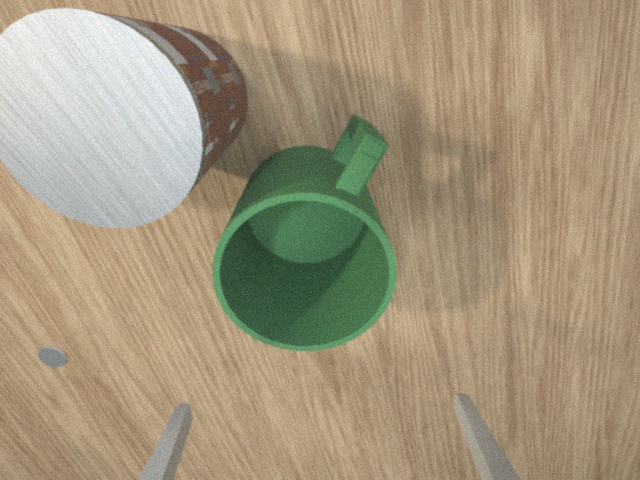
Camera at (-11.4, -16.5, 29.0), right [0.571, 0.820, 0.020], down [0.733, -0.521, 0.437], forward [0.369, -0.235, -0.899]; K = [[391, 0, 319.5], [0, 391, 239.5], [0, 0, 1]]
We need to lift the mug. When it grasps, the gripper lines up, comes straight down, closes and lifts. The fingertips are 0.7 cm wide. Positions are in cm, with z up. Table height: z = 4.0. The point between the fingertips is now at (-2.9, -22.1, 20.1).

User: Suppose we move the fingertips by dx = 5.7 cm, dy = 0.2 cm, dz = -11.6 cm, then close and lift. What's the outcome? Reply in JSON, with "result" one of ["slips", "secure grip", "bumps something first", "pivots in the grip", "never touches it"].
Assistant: {"result": "never touches it"}

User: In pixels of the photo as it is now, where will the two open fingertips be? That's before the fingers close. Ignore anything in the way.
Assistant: (306, 309) and (437, 304)

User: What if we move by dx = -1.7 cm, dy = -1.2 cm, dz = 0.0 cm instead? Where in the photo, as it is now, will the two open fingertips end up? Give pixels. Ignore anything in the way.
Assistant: (125, 393) and (396, 383)

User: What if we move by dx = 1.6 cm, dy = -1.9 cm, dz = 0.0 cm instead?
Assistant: (180, 459) and (423, 450)

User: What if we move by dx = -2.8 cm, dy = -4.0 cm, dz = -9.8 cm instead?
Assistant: (150, 261) and (305, 256)

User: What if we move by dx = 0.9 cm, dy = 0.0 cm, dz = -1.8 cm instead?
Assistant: (221, 382) and (448, 374)

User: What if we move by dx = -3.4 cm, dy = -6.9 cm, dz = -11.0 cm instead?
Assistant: (115, 268) and (259, 263)

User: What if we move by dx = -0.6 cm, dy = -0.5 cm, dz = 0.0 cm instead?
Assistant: (166, 406) and (431, 397)

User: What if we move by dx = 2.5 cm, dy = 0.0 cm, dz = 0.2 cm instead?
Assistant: (240, 457) and (489, 447)

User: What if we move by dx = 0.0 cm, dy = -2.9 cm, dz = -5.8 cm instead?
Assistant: (178, 334) and (357, 328)
